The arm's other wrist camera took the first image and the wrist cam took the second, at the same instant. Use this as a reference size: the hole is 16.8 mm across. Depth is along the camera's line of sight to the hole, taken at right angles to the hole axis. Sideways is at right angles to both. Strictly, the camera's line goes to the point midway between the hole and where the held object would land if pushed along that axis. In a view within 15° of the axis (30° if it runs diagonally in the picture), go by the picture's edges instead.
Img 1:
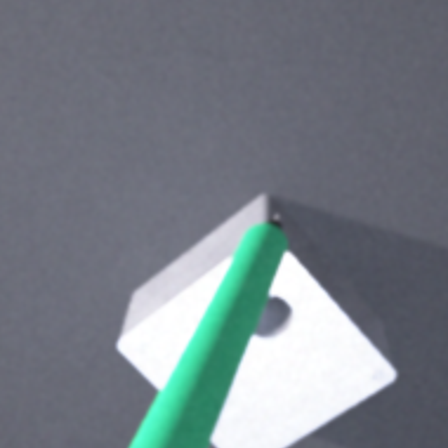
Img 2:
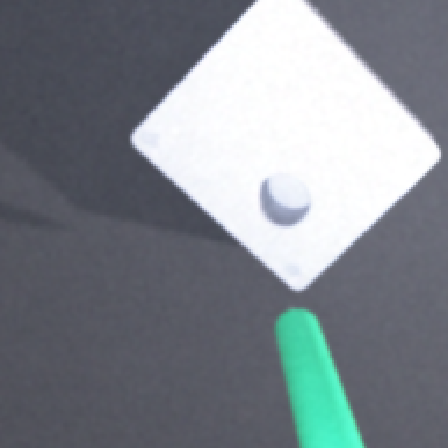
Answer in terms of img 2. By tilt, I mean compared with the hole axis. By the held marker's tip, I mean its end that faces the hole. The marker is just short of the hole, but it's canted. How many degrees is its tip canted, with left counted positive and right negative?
+9°
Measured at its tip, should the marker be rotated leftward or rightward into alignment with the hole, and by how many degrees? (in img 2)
Rightward, 9°
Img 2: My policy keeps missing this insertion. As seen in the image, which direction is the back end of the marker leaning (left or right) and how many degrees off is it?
Right, 9 degrees
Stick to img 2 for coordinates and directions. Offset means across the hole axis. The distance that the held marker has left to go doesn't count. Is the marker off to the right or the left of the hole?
It's off to the right.
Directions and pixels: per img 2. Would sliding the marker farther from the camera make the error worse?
Yes
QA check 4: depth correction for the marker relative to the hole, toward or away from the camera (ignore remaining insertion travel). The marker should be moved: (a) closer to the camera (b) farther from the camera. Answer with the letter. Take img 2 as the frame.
a
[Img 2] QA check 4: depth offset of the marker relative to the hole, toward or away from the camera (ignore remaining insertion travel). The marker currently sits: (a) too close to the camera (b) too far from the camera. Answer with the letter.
b
